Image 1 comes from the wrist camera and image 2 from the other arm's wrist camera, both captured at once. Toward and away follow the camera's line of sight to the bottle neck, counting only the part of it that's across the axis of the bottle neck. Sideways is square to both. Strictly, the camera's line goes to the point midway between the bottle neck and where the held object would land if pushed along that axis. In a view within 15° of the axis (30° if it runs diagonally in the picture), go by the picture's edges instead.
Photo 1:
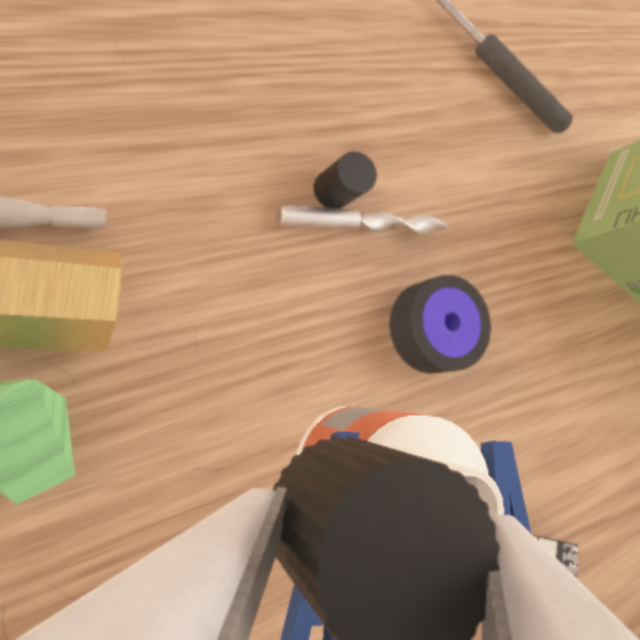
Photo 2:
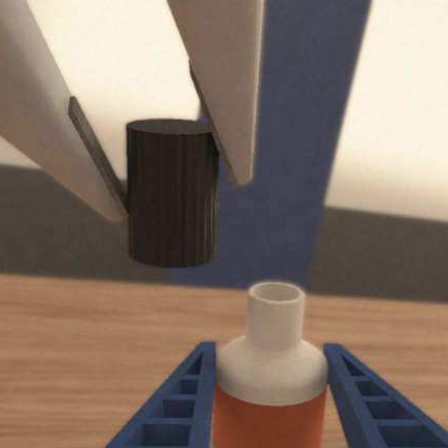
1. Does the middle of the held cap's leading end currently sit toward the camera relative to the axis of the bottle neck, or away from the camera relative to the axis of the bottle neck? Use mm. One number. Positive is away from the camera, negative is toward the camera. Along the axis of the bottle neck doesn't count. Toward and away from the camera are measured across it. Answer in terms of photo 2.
0.9
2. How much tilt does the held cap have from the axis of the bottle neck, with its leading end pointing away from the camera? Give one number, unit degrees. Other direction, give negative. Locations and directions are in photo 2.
0
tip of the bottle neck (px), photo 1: (468, 511)
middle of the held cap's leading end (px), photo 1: (338, 511)
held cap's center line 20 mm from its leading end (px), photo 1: (397, 552)
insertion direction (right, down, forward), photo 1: [-0.35, 0.24, 0.91]
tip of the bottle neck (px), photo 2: (276, 292)
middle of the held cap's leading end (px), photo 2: (172, 253)
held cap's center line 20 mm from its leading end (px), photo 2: (173, 147)
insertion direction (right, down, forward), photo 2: [-0.05, 0.91, 0.40]
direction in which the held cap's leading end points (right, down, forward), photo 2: [-0.05, 0.91, 0.40]
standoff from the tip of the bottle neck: 6.8 mm
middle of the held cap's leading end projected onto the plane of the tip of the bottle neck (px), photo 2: (172, 286)
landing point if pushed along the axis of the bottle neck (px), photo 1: (324, 501)
